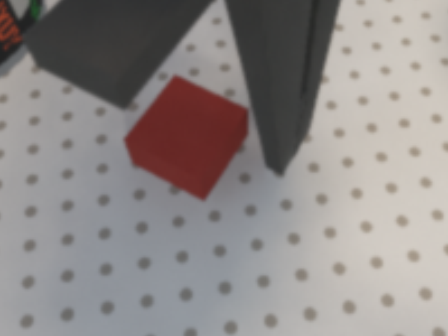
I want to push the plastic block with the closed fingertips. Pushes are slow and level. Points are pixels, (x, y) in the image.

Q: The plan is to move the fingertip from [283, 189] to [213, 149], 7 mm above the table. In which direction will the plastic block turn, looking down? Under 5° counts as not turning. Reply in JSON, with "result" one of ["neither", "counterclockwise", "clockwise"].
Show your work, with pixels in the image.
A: In the image, it goes mostly left.
The center of mass is at [189, 136].
The push's line passes through the center of mass.
Pushing left, through the center of mass, slides it with almost no turn.
Answer: {"result": "neither"}
